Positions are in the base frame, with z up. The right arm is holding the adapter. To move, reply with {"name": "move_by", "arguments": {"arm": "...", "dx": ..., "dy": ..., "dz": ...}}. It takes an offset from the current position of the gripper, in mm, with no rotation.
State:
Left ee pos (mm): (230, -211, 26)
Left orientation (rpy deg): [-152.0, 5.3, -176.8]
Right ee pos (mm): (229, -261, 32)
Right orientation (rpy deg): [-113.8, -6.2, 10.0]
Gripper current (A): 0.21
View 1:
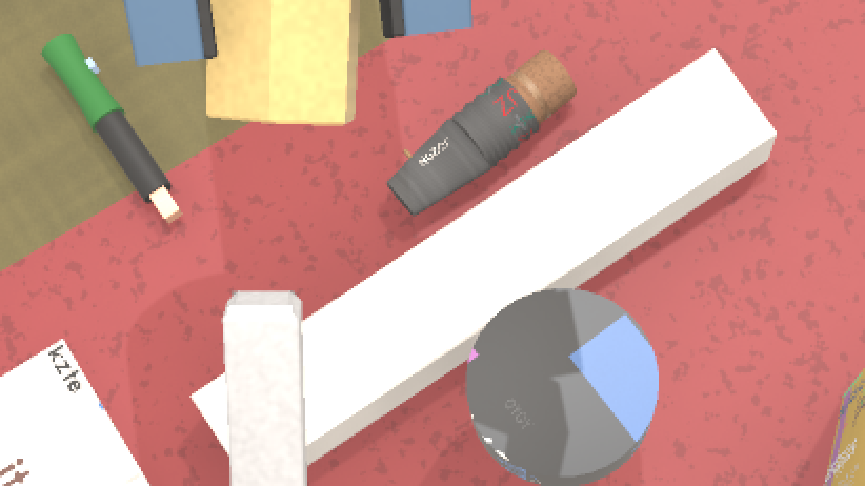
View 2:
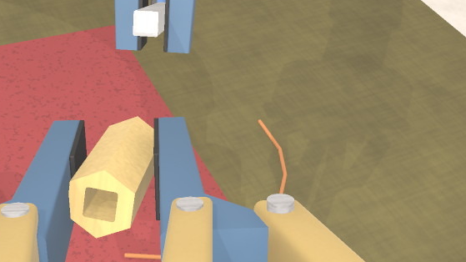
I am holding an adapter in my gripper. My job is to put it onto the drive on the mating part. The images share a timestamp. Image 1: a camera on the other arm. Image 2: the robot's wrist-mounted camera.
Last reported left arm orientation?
[-152.0, 5.3, -176.8]
